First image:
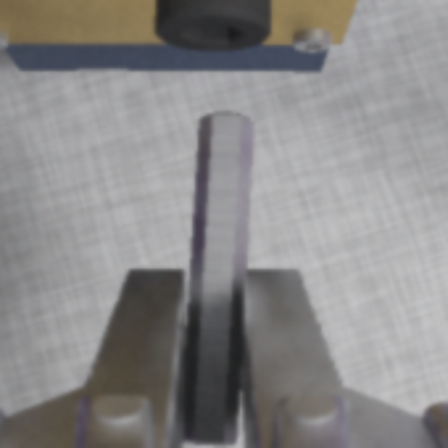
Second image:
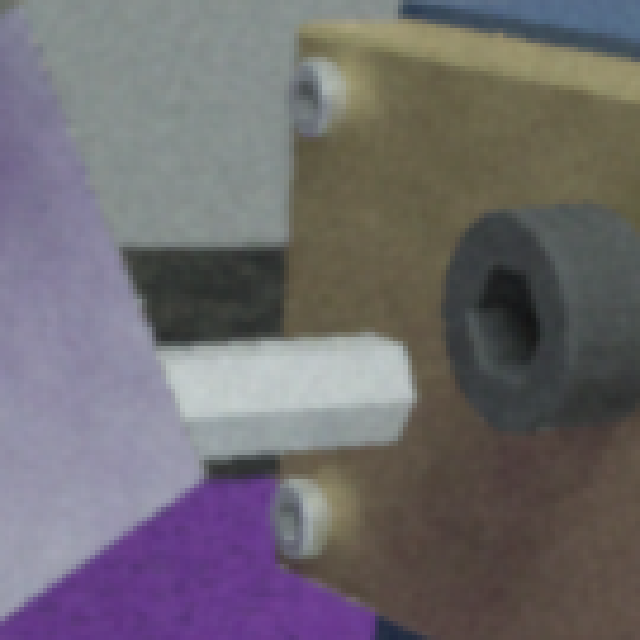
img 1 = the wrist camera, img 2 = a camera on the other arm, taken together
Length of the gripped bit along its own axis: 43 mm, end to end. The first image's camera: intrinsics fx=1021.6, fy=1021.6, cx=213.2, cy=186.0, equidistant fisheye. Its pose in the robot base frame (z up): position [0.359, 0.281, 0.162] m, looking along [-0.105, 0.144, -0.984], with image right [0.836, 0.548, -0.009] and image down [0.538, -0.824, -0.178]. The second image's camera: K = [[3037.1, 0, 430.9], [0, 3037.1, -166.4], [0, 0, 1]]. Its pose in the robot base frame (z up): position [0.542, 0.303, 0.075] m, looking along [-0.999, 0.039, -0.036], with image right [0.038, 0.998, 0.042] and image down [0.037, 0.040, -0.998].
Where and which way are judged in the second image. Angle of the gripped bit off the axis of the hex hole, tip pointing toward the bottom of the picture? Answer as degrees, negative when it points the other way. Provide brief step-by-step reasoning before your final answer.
Tip at (391, 387)
10 mm back along its center line: (259, 397)
If it were straight, that would be at (262, 401)
The difference has a component of 3.6 px toward the top of the picture
At about 15.68 px/mm, that's 3.6 / 15.68 = 0.2 mm
Its tail end leans asin(0.2 / 10) = 1° that way, so its tip points toward the bottom of the picture
So: 1
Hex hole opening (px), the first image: (212, 34)
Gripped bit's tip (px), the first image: (226, 117)
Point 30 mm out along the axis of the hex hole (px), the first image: (210, 262)
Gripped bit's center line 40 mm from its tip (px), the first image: (209, 424)
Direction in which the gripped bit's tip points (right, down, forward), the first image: [0.06, -0.98, 0.19]
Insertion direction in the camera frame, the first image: [0.01, -0.98, 0.18]
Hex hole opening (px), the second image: (502, 321)
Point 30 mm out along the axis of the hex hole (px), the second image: (120, 358)
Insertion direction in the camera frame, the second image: [0.82, 0.01, 0.57]
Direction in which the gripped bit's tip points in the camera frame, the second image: [0.85, 0.03, 0.53]
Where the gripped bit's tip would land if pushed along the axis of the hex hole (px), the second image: (517, 373)
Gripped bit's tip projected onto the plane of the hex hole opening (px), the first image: (227, 42)
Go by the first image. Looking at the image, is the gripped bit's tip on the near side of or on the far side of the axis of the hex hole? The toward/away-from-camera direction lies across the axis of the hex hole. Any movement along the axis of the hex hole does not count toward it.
Far side
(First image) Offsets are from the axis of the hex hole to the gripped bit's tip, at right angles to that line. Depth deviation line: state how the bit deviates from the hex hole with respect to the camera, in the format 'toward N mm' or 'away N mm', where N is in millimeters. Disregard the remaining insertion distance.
away 3.2 mm
